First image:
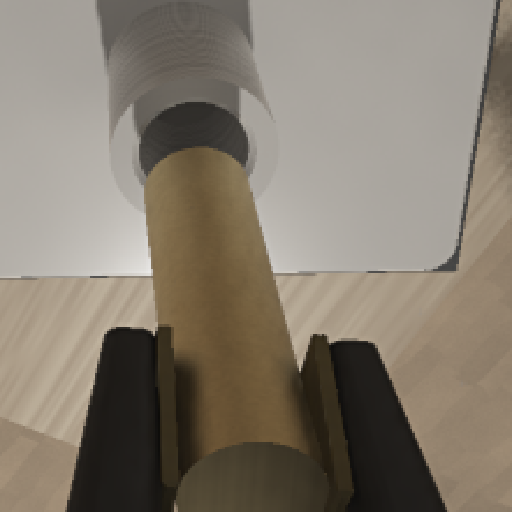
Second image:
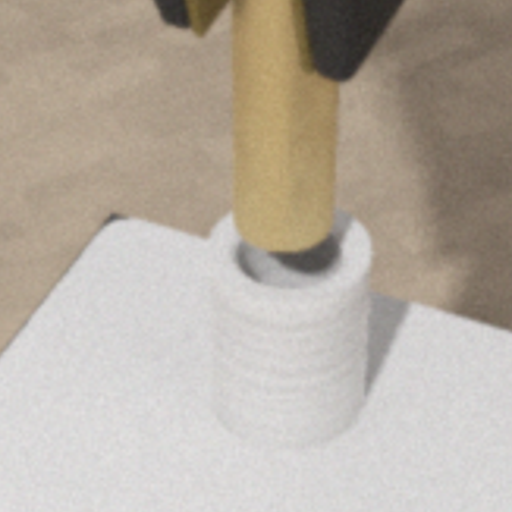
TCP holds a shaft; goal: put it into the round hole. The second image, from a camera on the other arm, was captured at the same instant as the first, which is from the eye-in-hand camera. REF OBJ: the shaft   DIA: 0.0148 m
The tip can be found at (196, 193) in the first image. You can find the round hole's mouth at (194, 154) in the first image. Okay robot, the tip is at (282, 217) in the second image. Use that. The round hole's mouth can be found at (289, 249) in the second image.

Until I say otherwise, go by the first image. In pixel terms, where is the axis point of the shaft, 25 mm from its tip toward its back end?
(216, 303)

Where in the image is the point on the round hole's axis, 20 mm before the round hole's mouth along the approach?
(206, 227)

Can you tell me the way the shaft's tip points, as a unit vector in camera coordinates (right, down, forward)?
[0.01, -0.52, 0.85]

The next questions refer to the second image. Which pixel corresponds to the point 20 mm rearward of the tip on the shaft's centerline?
(285, 108)

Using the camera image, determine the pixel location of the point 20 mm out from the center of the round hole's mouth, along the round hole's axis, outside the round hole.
(291, 140)

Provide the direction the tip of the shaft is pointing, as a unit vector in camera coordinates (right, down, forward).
[0.01, 0.64, 0.76]

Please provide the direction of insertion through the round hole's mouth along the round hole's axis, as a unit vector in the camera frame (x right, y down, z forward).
[0.01, 0.67, 0.74]

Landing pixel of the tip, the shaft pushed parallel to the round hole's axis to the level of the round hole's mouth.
(282, 257)

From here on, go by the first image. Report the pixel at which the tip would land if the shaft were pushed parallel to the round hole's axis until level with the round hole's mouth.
(192, 167)

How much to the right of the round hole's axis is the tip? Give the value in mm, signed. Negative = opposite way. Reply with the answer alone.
-1

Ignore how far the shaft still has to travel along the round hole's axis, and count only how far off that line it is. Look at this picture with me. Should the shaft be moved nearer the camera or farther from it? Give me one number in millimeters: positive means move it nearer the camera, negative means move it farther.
+2 mm

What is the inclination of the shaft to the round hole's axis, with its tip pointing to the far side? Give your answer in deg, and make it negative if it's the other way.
-2

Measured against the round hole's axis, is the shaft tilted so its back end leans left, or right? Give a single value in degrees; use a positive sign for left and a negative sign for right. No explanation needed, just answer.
-1

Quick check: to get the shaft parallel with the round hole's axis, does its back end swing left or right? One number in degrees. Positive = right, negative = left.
-1
